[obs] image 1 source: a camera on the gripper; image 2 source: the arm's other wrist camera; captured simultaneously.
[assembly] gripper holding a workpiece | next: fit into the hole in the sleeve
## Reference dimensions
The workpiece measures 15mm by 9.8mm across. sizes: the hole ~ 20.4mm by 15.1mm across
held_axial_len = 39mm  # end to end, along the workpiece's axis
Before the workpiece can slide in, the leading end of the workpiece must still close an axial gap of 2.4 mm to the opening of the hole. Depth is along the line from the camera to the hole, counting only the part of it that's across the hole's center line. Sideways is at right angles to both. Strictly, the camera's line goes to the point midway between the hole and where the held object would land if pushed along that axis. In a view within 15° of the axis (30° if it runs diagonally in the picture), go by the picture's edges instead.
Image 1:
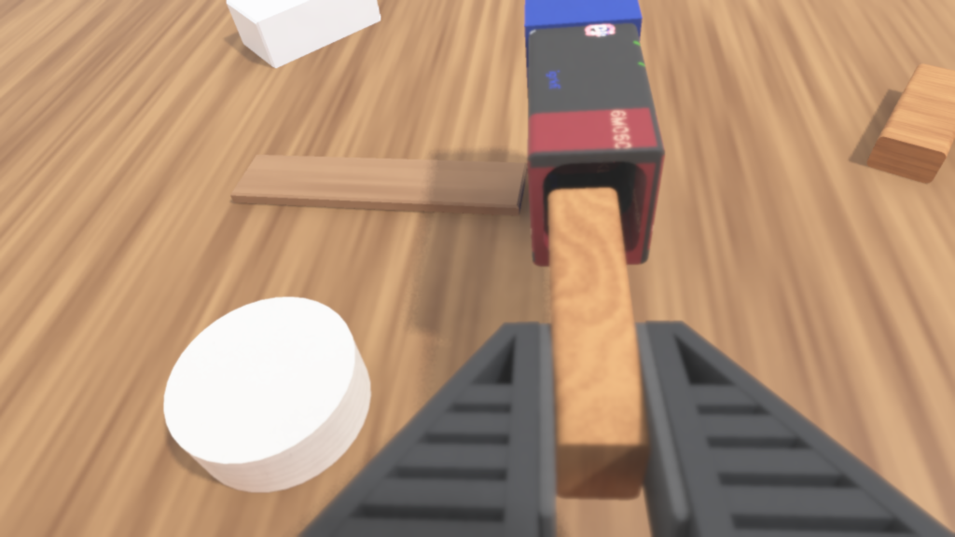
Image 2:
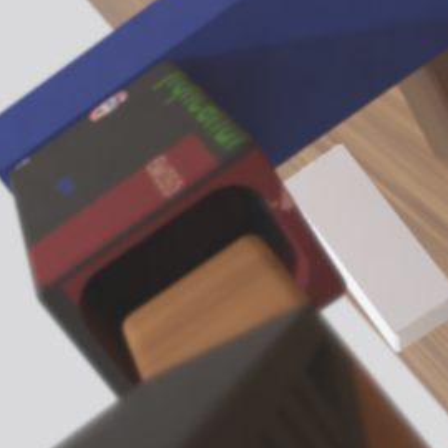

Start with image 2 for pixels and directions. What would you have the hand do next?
It's lined up and straight, so push it straight in.
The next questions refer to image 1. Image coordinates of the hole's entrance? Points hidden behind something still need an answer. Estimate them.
[592, 214]
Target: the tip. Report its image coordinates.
[581, 226]
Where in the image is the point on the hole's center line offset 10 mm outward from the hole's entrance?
[596, 262]
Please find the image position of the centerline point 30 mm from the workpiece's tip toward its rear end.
[594, 403]
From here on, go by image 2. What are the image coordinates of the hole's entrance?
[196, 292]
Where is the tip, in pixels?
[213, 315]
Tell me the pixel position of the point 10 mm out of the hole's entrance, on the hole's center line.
[223, 338]
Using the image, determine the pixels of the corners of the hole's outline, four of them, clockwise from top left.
[60, 295], [245, 166], [326, 288], [150, 407]
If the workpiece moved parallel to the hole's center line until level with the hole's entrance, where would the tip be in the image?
[207, 305]
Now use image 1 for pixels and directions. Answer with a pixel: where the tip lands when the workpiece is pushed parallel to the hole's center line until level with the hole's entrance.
[580, 215]
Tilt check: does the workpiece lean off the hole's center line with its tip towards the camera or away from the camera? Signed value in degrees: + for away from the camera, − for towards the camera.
0
